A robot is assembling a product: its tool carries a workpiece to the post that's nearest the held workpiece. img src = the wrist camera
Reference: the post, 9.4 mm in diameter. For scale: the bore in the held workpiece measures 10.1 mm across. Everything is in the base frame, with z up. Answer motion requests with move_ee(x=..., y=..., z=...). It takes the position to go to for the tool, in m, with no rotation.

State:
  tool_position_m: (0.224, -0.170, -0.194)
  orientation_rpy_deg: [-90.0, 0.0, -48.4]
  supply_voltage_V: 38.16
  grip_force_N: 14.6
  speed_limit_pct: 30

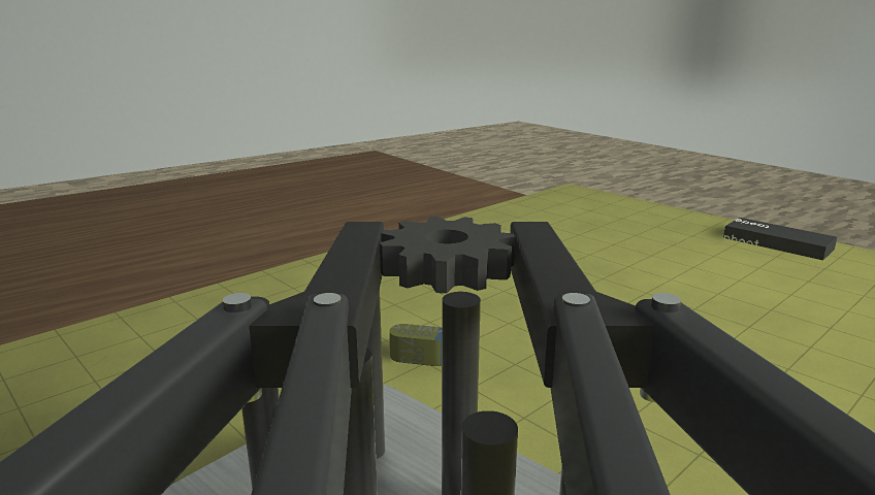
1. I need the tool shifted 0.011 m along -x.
move_ee(x=0.213, y=-0.170, z=-0.194)

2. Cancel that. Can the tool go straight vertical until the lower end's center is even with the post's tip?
move_ee(x=0.224, y=-0.170, z=-0.204)
